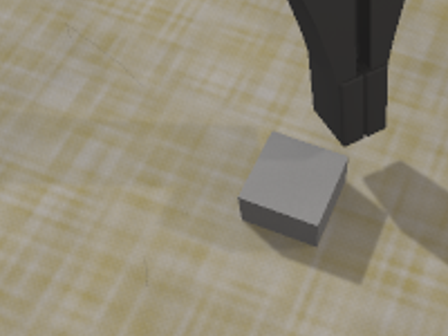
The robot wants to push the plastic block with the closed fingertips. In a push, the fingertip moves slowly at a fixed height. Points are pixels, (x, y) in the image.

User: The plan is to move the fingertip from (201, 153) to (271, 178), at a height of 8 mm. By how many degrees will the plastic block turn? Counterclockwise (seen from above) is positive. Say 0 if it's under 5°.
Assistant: 0
